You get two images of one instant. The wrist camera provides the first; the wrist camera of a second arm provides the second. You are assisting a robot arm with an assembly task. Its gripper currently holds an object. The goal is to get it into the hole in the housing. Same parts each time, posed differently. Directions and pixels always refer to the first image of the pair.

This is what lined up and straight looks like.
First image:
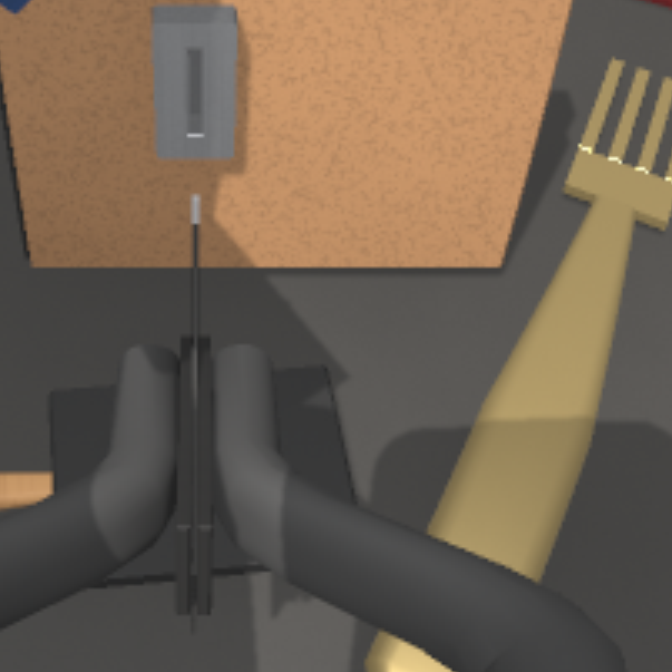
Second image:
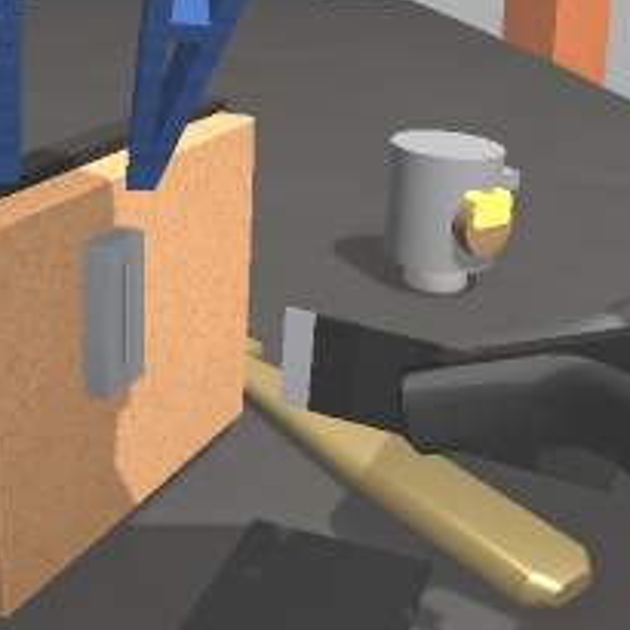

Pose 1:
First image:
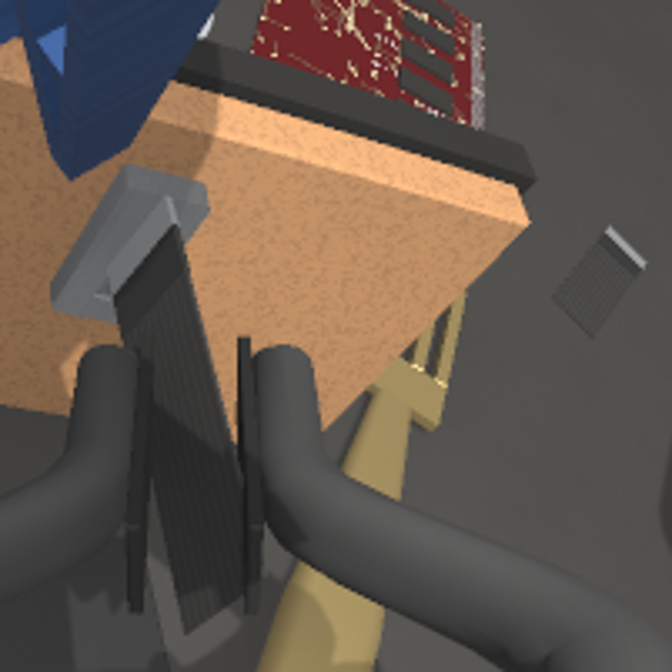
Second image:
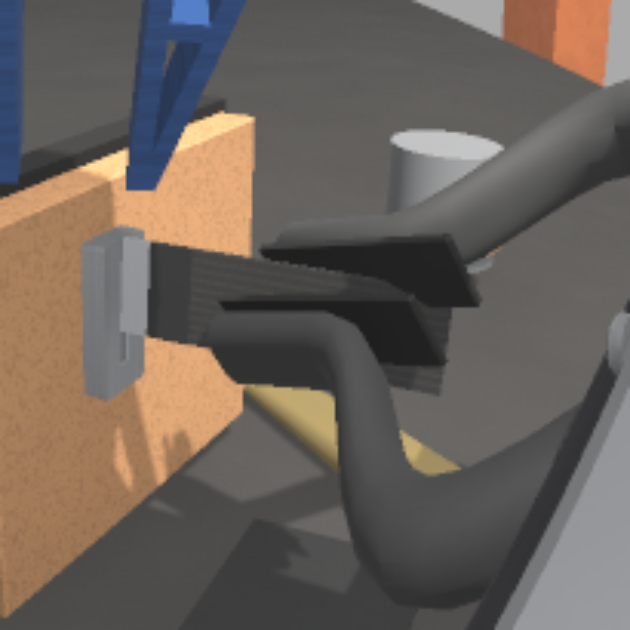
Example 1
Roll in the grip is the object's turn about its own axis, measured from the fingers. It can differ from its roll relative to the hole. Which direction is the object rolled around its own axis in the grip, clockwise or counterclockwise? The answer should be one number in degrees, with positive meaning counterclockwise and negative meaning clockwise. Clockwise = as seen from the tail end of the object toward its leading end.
-32

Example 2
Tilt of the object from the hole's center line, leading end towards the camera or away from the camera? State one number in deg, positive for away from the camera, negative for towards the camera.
-2

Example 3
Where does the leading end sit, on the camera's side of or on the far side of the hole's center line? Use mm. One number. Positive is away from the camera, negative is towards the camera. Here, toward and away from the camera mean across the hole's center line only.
-4.9
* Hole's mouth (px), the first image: (127, 261)
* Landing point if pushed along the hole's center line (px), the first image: (137, 231)

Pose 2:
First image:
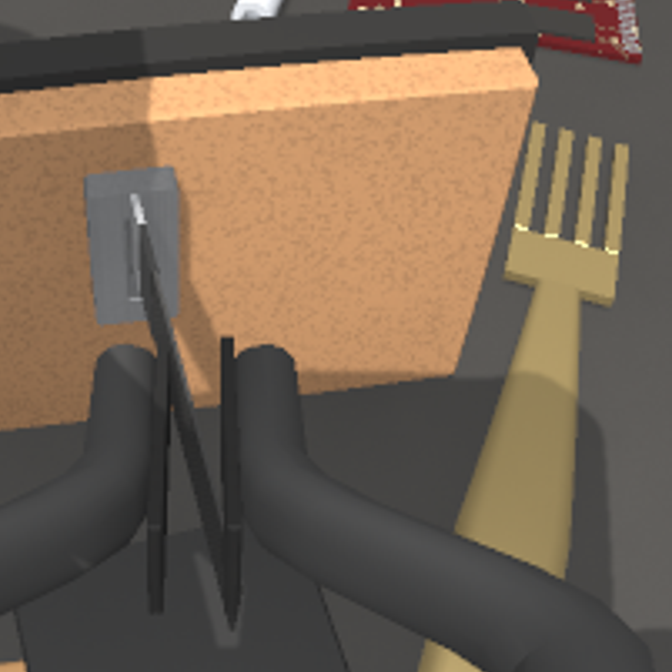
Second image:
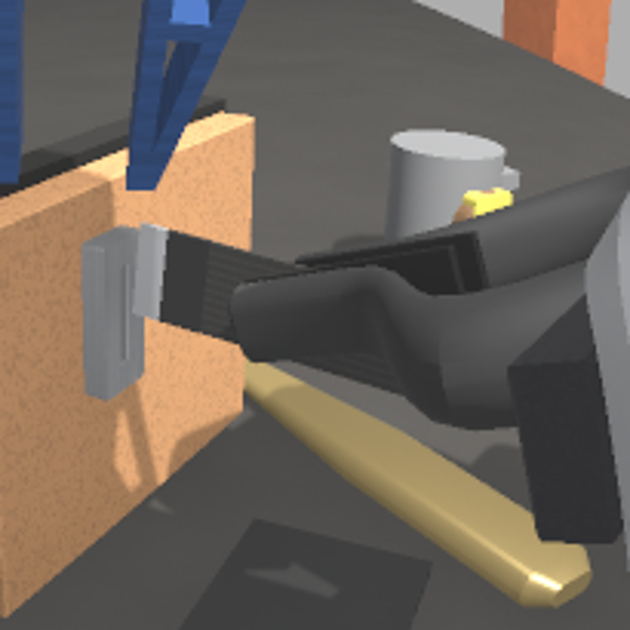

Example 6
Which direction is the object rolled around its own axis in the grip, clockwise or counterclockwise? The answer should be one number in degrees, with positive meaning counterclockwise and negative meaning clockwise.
-1

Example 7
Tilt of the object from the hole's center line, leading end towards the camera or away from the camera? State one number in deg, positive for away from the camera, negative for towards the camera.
-6

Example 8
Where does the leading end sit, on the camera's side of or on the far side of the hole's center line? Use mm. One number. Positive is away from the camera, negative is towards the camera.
-7.4
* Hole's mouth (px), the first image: (135, 261)
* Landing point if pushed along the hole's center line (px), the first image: (132, 217)

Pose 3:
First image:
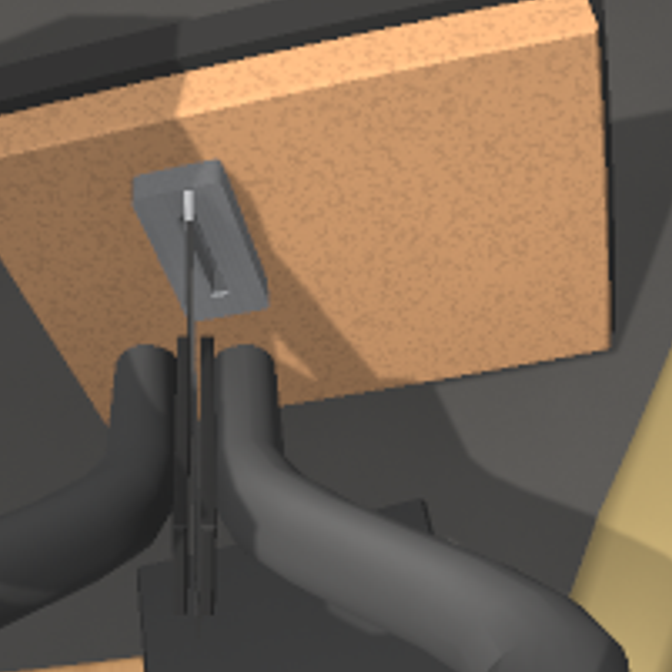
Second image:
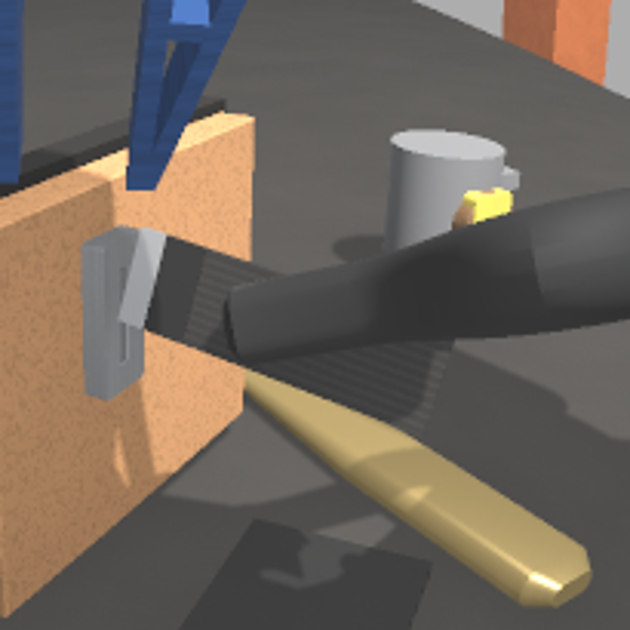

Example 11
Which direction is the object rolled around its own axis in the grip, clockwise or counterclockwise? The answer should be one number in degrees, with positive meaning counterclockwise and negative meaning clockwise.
0

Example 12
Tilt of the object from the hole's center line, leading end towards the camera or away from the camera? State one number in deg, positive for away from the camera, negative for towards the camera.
-6

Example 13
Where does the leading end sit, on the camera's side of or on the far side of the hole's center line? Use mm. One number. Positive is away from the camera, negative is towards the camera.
-6.1
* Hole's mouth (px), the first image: (203, 257)
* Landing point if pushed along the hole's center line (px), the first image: (188, 220)
